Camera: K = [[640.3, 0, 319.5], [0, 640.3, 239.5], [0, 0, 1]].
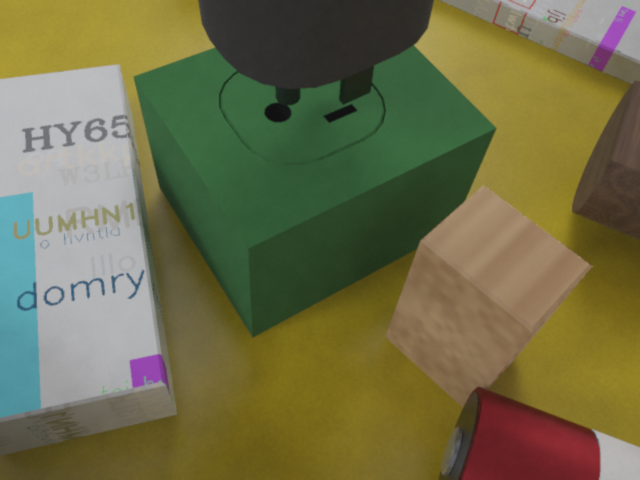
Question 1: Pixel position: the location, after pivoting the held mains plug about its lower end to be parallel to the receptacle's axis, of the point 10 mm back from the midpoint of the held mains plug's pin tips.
(317, 45)

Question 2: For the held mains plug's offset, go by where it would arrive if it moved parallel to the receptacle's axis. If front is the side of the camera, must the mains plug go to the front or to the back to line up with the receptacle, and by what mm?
To the back, 3 mm.

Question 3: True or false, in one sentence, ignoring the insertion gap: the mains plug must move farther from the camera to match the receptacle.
True, it must move farther from the camera.

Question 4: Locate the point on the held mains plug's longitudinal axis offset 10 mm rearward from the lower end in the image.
(315, 46)

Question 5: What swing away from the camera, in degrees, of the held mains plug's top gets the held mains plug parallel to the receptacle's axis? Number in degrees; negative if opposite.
2

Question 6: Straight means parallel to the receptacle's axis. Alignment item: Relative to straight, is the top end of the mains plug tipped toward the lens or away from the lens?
The top end is tipped 2° toward the lens.

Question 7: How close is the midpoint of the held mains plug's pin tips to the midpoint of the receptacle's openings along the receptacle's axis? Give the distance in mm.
7 mm

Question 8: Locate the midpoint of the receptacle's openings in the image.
(302, 102)

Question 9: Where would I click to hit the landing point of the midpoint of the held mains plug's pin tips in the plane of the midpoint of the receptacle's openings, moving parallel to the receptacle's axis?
(312, 112)

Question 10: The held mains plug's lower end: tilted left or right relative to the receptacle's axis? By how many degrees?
2° right

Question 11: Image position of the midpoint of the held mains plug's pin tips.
(314, 86)

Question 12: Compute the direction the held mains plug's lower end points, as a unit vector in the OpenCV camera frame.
[-0.03, 0.52, 0.86]
